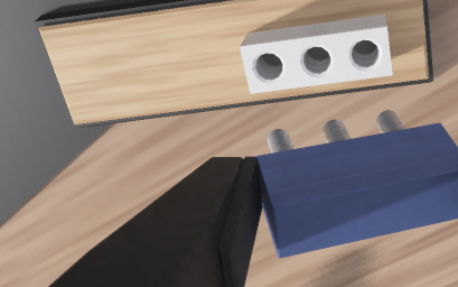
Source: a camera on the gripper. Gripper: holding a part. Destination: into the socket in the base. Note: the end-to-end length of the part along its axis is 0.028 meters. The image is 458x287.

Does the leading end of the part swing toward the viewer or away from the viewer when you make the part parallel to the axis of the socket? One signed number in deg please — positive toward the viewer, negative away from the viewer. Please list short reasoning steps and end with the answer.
Leading end at (333, 128)
20 mm back along its center line: (362, 187)
If it were straight, that would be at (330, 169)
The difference has a component of 17.7 px away from the viewer
At about 4.77 px/mm, that's 17.7 / 4.77 = 3.7 mm
Its tail end leans asin(3.7 / 20) = 11° that way, so its leading end points toward the viewer
=> -11
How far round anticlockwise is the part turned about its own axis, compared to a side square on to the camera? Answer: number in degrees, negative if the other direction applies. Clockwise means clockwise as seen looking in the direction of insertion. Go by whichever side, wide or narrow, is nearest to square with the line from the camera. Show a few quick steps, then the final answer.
Across its leading end, its midline runs from (268, 139) to (395, 117)
Square to the camera, that would run from (274, 157) to (393, 98)
So it's rolled about 21° clockwise
=> -21
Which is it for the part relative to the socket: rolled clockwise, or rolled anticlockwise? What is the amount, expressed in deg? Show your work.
Across its leading end, its midline runs from (268, 139) to (395, 117)
Matched to the socket, that would run from (269, 145) to (395, 111)
So it's rolled about 6° clockwise
=> 6° clockwise
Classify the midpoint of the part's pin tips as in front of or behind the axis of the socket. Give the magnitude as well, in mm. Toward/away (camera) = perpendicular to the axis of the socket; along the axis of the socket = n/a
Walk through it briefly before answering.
Leading end at (333, 128), socket at (317, 61)
Gap along the axis ≈ 26.9 mm
Pushed straight in, it lands at (336, 87)
Its miss has a component of 23.6 px away from the viewer
Scale that way ≈ 3.92 px/mm
Offset = 23.6 / 3.92 = 6.0 mm
=> 6.0 mm behind
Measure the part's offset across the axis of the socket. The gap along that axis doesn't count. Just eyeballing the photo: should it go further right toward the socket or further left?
It should go further left.
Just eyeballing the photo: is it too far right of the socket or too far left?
It's too far right.
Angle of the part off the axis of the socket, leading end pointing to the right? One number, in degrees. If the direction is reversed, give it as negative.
-19
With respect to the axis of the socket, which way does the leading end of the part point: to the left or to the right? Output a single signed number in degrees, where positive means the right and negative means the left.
-19
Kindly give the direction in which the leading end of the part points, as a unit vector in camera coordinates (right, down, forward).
[-0.31, -0.64, 0.70]
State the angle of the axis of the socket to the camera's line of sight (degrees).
16
